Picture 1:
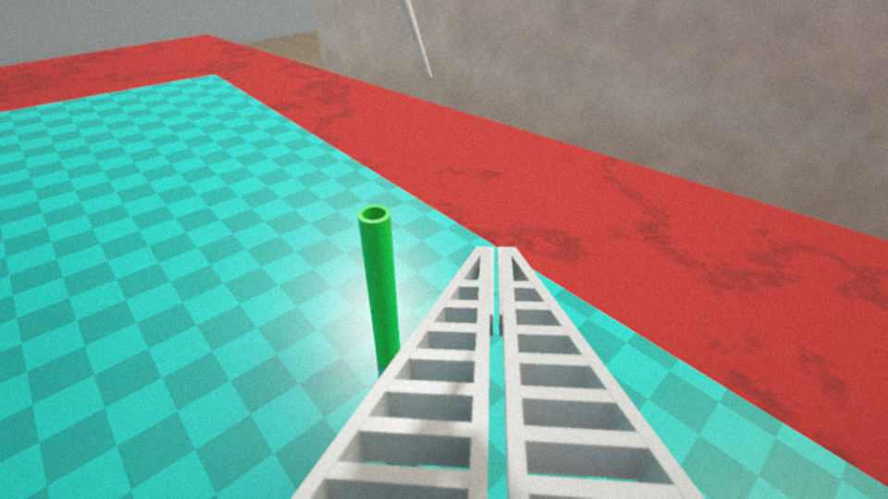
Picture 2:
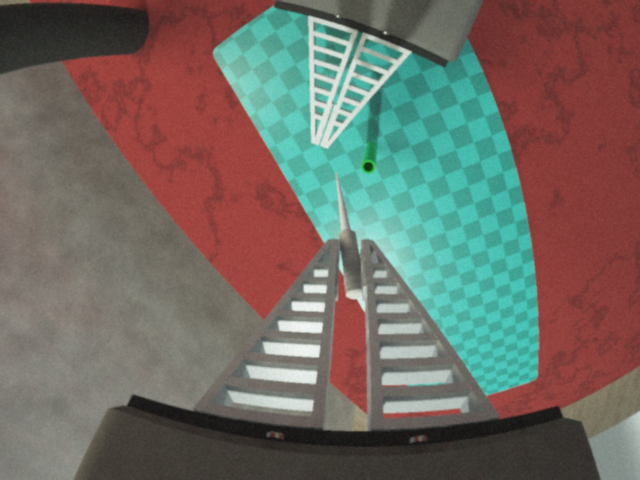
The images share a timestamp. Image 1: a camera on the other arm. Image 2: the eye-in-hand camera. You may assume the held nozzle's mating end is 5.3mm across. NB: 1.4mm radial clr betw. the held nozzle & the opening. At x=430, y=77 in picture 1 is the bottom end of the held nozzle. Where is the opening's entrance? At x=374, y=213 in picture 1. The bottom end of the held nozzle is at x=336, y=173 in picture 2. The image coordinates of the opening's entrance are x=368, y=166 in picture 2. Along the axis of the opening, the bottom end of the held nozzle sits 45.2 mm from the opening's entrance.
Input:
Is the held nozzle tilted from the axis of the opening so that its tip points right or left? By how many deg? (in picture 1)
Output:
18° right
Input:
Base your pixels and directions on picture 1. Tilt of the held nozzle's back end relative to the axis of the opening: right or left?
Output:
Left
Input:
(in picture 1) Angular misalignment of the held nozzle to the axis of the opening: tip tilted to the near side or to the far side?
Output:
Near side
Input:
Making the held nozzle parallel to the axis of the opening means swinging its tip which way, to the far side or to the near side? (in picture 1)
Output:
Far side
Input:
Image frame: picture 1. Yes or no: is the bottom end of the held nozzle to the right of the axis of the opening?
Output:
Yes
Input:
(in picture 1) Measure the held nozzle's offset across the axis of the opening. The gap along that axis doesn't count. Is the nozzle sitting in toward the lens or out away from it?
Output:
in
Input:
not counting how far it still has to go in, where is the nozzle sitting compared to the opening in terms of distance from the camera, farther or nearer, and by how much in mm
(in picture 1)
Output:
nearer, 4.6 mm
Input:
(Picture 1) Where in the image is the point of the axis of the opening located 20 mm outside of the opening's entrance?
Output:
x=368, y=159
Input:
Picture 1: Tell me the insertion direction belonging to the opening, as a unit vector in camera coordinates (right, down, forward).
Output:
[-0.02, 0.78, 0.62]
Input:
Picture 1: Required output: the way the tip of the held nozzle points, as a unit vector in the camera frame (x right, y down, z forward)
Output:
[0.33, 0.91, 0.26]
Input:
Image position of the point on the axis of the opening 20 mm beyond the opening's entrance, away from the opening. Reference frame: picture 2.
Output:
x=367, y=174
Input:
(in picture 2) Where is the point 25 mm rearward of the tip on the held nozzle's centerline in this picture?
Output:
x=341, y=203
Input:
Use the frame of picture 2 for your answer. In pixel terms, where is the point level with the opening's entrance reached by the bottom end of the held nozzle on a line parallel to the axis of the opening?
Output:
x=345, y=156
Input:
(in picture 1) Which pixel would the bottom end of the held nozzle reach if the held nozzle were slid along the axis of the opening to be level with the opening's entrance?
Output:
x=430, y=218
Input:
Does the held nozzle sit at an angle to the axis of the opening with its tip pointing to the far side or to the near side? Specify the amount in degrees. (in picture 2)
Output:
22° to the near side
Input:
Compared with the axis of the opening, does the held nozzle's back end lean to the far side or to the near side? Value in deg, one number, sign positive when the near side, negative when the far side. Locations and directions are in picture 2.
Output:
-22
